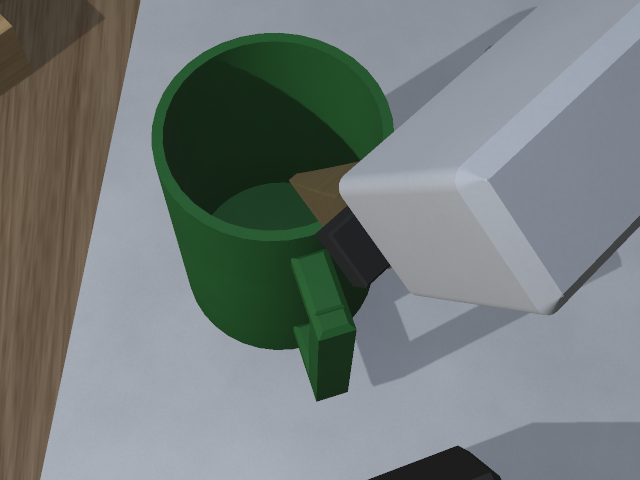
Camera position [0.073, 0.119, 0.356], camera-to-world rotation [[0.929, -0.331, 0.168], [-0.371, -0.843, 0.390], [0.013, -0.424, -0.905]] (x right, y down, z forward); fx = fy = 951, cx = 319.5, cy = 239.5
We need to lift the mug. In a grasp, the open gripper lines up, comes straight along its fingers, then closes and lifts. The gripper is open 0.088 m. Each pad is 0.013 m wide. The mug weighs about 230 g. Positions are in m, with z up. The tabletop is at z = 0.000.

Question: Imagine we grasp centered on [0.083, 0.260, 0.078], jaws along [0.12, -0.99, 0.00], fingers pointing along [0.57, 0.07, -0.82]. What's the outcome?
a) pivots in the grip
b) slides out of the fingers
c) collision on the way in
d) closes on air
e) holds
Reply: b
